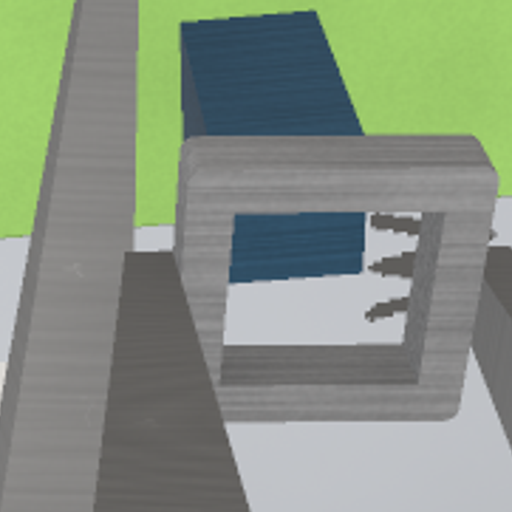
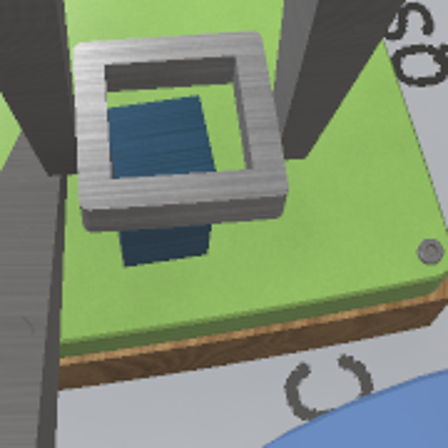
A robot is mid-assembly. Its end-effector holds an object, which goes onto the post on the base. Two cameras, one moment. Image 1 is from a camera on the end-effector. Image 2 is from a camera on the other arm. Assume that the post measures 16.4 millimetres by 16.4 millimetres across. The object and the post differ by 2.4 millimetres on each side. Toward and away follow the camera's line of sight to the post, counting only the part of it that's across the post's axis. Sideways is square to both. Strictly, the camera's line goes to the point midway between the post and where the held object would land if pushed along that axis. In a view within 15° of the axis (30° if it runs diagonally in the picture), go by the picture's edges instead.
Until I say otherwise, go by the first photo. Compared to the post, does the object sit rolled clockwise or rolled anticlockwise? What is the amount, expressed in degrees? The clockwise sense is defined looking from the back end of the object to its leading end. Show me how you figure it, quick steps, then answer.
Across its leading end, its midline runs from (171, 264) to (460, 261)
Matched to the post, that would run from (171, 274) to (461, 251)
So it's rolled about 5° clockwise
So: clockwise, 5°
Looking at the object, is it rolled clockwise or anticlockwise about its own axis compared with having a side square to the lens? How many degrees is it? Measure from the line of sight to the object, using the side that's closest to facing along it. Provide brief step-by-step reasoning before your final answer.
Across its leading end, its midline runs from (171, 264) to (460, 261)
Square to the camera, that would run from (178, 307) to (457, 216)
So it's rolled about 21° clockwise
So: clockwise, 21°
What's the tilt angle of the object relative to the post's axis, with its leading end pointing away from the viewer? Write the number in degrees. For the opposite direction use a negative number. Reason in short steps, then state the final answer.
If it were straight, the object would be seen about 36° from end-on
It's seen about 33° from end-on
Its back end leans 36 - 33 = 3° toward the viewer, so its leading end points away from the viewer
So: 3
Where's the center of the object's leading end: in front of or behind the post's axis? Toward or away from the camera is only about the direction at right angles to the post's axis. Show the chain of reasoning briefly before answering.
The first photo: leading end at (315, 262), post at (289, 217)
The second photo: leading end at (175, 141), post at (160, 143)
Let g be the gap along the axis, d the offset away from the first photo's camera, and s the offset to the right in the first photo
s ≈ 1.2 mm
In the first photo it looks 5.4 mm out along the axis: 0.57 g + 0.82 d = 5.4
In the second photo it looks 0.3 mm out along the axis: 0.48 g - 0.79 d + 0.37 s = 0.3
Solving: g = 4.9 mm, d = 3.2 mm
So: behind
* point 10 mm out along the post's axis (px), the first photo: (305, 269)
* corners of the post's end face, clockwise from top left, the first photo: (213, 159), (369, 146), (363, 273), (214, 285)
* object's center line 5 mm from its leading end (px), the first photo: (324, 287)
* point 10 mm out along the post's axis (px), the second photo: (160, 112)
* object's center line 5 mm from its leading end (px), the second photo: (175, 124)
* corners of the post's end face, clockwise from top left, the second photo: (104, 108), (199, 95), (218, 179), (118, 194)
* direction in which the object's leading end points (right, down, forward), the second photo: [0.04, 0.56, 0.82]
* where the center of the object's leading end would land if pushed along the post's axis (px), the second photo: (174, 156)
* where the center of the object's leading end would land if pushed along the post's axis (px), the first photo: (307, 237)
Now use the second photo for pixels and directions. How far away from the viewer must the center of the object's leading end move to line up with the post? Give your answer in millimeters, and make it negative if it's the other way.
2.3
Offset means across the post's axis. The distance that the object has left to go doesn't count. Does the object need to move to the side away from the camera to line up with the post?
Yes
